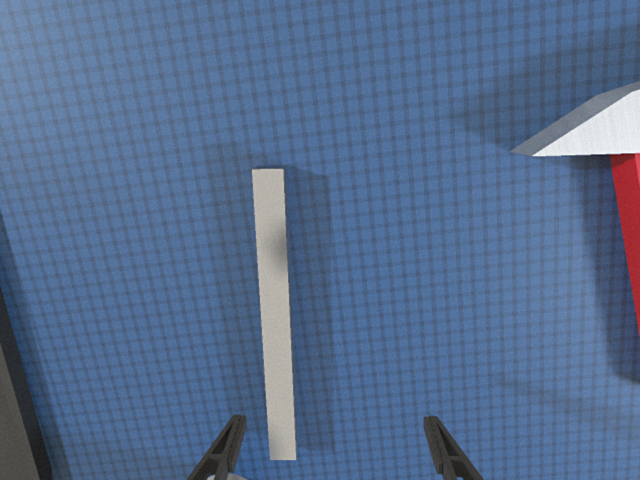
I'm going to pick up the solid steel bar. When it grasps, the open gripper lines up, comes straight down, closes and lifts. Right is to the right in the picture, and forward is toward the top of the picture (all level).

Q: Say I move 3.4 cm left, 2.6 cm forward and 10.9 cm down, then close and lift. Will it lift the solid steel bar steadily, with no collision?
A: Yes

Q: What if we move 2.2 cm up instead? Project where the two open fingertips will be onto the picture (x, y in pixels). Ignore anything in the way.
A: (235, 460) and (435, 461)

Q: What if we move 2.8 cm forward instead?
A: (243, 357) and (427, 357)

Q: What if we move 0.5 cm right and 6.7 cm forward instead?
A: (252, 261) and (449, 260)

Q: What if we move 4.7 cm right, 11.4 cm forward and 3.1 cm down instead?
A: (366, 124) and (546, 121)

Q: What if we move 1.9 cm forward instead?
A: (244, 378) and (426, 379)

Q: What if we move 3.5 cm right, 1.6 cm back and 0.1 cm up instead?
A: (333, 457) and (508, 459)
